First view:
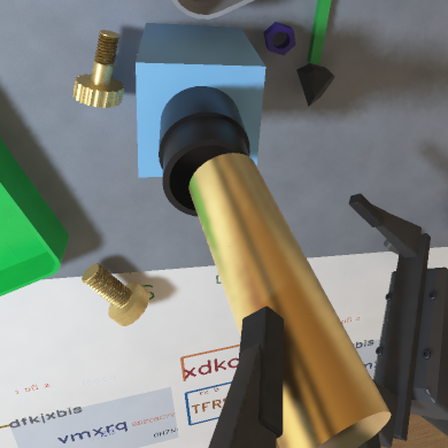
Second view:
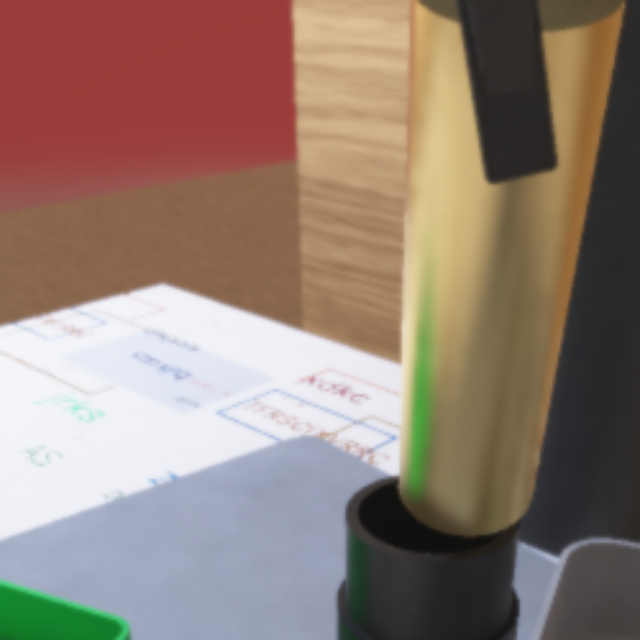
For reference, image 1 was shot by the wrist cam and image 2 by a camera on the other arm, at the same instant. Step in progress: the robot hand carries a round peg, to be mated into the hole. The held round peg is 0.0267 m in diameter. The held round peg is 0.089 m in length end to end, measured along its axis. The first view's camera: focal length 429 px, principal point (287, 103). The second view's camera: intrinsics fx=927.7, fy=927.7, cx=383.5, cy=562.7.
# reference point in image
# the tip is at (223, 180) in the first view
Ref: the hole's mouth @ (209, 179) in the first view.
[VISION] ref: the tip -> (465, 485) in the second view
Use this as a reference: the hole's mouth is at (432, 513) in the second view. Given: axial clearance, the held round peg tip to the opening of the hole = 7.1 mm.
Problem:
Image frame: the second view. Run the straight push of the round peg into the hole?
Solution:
No. Swing the round peg's rear end 18 degrees further from the camera, pivoting on its tip. Move the round peg 6.2 mm to the left. Then push it straight in.
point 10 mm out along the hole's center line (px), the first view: (211, 194)
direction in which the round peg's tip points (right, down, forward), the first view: [-0.41, -0.56, 0.72]
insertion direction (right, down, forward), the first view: [-0.24, -0.38, 0.89]
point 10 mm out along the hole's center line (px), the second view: (434, 469)
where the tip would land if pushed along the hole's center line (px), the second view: (463, 515)
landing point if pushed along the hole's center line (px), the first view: (222, 170)

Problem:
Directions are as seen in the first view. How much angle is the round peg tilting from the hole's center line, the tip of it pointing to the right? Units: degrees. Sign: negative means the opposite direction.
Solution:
-10

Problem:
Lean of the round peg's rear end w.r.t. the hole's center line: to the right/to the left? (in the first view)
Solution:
right
